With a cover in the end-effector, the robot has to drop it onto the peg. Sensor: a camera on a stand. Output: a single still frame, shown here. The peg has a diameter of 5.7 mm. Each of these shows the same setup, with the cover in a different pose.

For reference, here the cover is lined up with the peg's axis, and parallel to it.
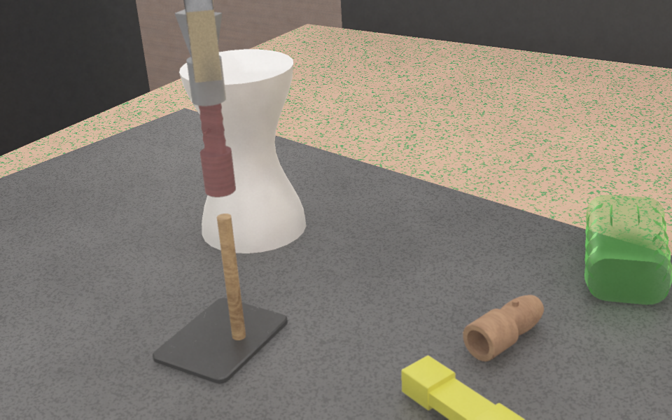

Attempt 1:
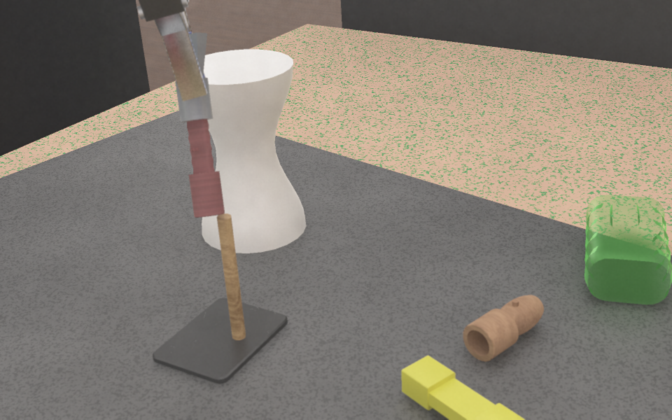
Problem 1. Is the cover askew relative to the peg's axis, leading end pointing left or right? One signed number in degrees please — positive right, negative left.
0
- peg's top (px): (223, 216)

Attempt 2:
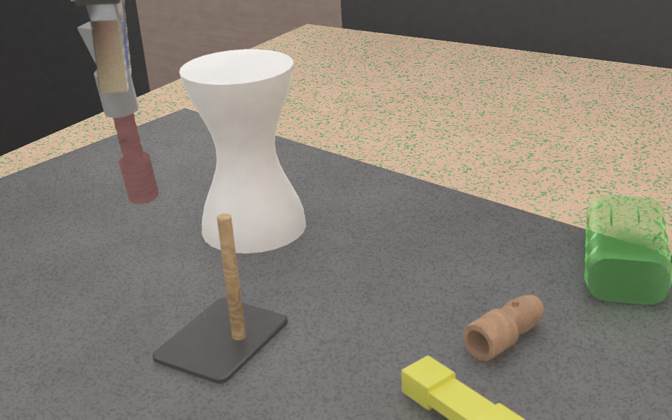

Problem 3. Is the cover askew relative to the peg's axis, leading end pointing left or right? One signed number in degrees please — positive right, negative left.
+4
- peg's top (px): (223, 216)

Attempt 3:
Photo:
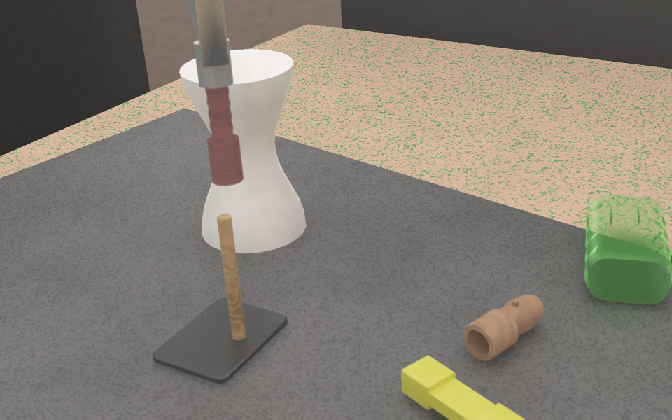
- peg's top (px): (223, 216)

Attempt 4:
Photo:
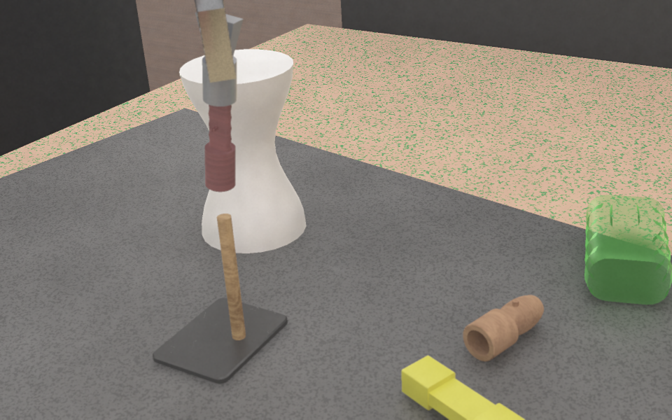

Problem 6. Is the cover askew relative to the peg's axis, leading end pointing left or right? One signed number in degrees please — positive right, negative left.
-6
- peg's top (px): (223, 216)

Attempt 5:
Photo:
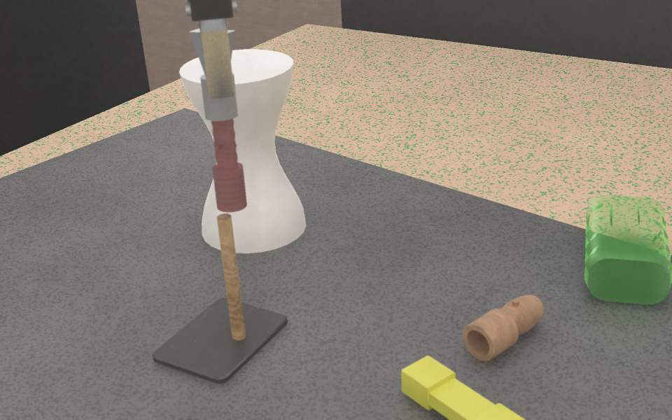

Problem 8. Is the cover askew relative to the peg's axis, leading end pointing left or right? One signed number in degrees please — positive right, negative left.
0
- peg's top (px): (223, 216)

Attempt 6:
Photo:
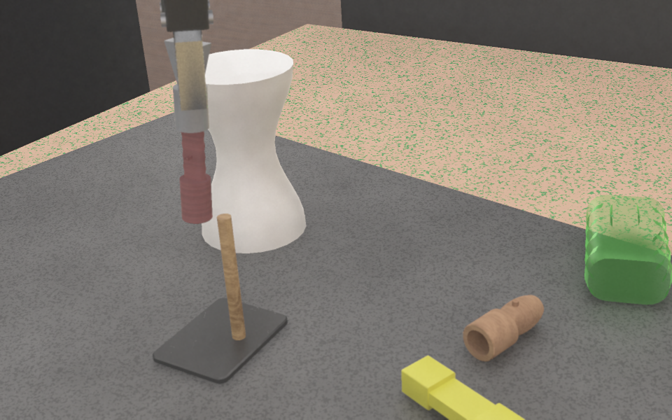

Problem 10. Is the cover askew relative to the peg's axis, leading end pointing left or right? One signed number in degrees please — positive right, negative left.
-4
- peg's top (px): (223, 216)

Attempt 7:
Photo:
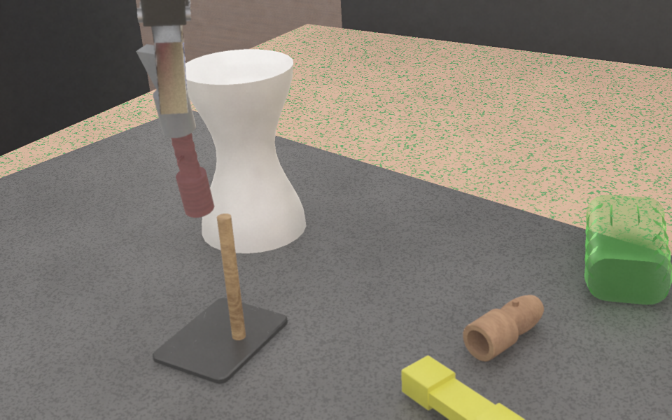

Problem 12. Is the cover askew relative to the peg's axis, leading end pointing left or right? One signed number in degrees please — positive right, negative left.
+5
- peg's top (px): (223, 216)
